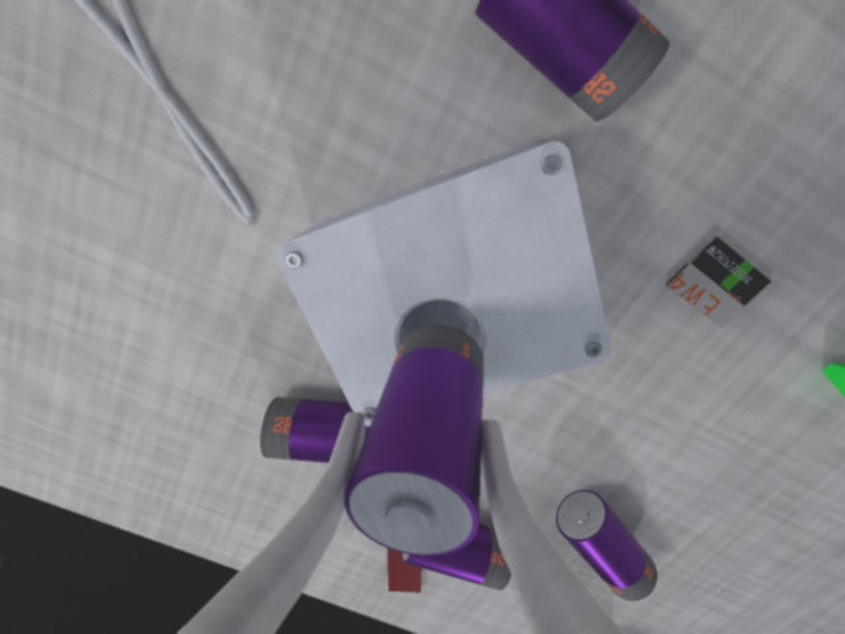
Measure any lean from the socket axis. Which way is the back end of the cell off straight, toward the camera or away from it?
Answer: Away from the camera, by 6°.
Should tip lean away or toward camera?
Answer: away
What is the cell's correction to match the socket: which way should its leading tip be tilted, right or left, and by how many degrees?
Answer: Left, 7 degrees
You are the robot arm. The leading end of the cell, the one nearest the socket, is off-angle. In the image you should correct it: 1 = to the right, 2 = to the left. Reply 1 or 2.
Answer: 2
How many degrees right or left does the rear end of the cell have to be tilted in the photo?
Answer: 7° right.
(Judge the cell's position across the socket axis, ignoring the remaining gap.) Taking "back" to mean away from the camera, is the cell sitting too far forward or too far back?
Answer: too far back
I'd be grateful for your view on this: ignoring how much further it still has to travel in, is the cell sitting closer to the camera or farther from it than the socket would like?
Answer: farther
